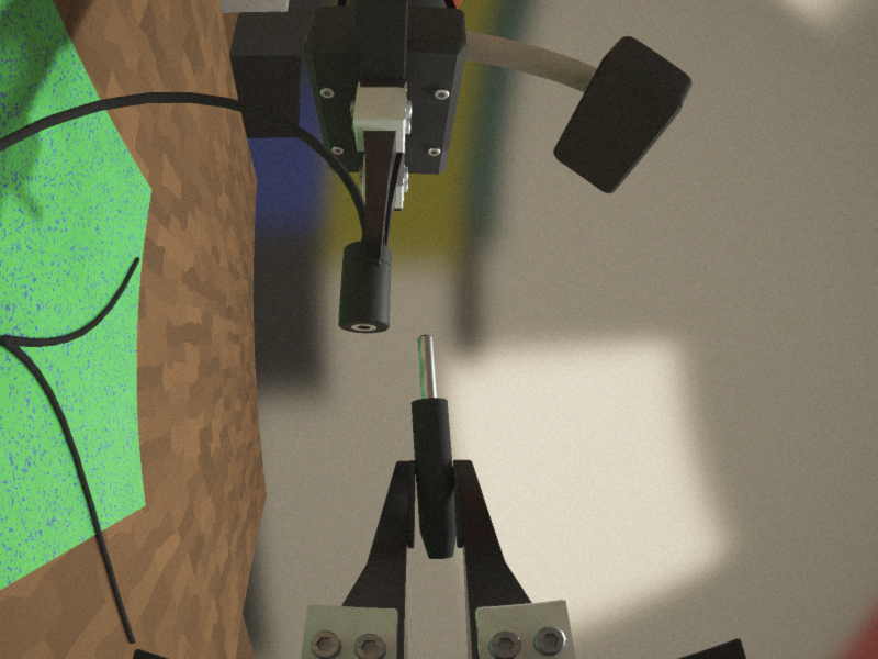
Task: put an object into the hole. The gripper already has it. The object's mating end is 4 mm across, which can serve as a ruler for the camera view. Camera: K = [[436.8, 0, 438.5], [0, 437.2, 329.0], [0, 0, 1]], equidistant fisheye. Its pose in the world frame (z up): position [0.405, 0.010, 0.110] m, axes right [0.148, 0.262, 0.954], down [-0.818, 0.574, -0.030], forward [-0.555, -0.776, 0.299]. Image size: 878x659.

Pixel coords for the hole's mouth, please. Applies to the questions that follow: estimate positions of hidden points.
[363, 327]
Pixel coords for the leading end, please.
[424, 336]
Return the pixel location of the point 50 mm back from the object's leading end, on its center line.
[438, 526]
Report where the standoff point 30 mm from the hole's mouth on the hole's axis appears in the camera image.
[361, 427]
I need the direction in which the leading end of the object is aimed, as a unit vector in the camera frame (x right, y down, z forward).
[-0.07, -0.93, 0.35]
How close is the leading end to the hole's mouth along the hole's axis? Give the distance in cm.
0.55 cm
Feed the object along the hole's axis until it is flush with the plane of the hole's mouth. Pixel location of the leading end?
[424, 316]
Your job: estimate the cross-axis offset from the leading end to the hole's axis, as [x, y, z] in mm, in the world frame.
[-11.1, -11.7, -14.8]
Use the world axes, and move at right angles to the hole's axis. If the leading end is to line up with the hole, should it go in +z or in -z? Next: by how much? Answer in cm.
-z, 1.48 cm
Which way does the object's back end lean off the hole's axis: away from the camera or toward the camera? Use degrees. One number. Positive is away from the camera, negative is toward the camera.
-7
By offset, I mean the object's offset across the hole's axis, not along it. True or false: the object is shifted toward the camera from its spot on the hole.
True
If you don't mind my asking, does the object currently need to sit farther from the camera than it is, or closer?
farther
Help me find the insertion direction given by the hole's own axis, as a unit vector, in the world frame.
[0.66, -0.75, 0.10]
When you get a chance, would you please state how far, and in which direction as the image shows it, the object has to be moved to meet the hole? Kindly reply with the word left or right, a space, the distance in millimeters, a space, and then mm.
left 17.5 mm
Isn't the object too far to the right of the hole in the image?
Yes
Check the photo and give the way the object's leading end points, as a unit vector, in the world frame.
[0.56, -0.83, 0.06]
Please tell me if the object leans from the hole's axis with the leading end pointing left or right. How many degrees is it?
Left, 3 degrees
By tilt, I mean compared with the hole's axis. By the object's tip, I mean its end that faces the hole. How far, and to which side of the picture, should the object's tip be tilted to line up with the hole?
3° to the right
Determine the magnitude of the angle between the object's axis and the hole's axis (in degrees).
8 degrees
